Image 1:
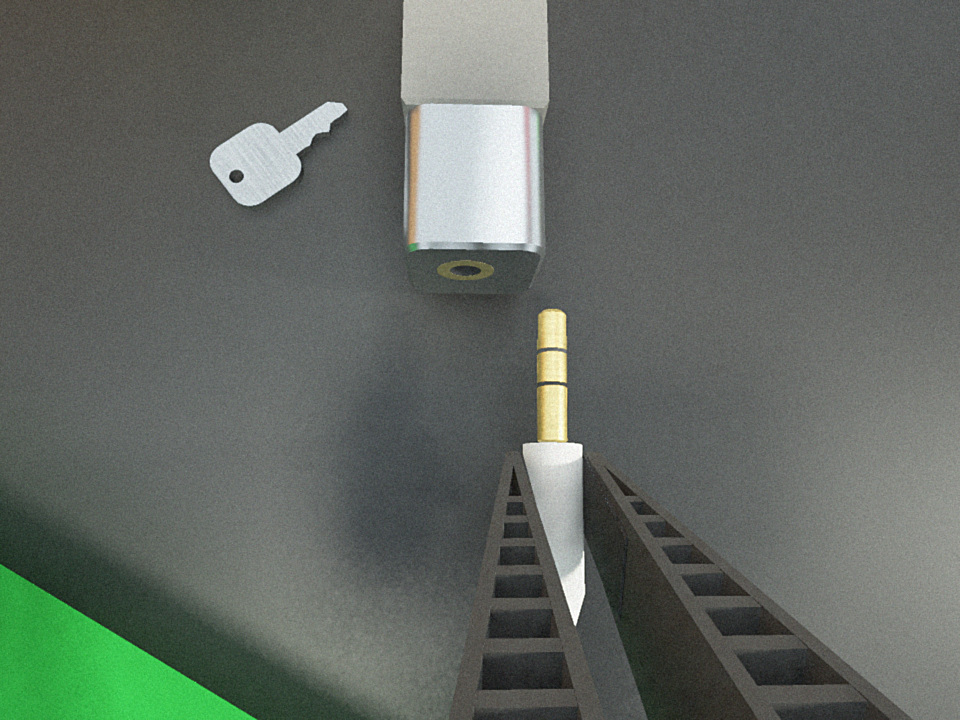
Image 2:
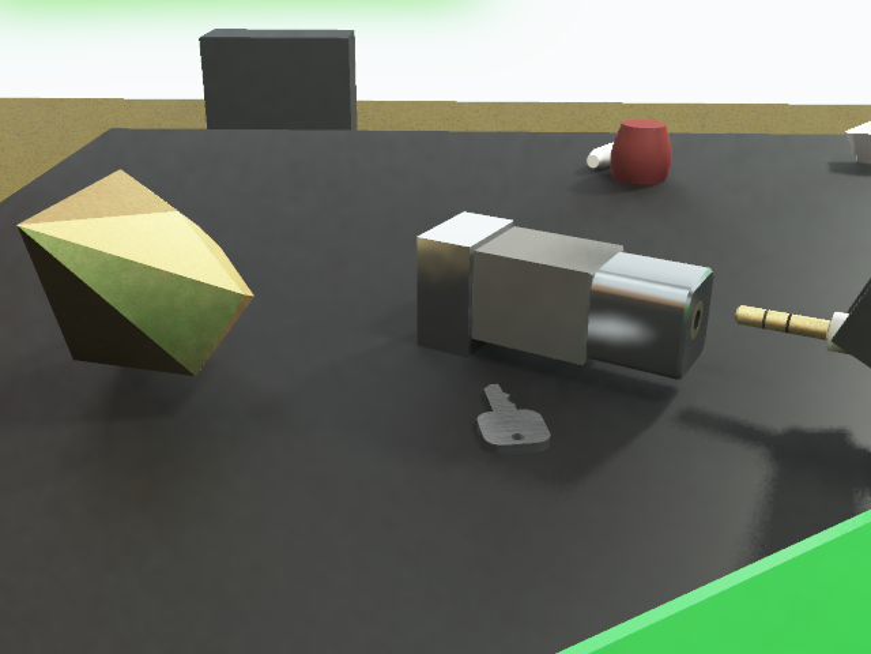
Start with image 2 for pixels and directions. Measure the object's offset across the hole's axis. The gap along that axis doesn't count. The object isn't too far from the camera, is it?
Yes, it is.
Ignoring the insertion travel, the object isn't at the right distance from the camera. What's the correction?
Bring it closer to the camera.
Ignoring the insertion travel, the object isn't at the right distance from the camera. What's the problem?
It's too far from the camera.
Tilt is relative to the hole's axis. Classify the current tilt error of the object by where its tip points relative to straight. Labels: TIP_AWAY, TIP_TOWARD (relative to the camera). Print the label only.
TIP_AWAY
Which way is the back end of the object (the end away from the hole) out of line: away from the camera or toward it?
Toward it
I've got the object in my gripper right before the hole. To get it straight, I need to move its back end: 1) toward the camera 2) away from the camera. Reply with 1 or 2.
2
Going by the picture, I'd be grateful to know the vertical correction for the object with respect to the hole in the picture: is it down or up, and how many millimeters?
Down, 5 mm
